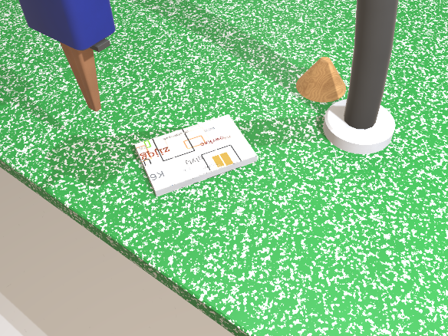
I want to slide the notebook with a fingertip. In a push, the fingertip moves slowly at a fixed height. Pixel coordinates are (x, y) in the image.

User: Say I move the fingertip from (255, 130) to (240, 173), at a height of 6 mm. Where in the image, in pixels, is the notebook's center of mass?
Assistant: (195, 152)

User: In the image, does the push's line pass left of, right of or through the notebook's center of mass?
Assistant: Right of it

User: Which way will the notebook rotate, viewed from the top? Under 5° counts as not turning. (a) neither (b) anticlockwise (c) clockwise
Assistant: c
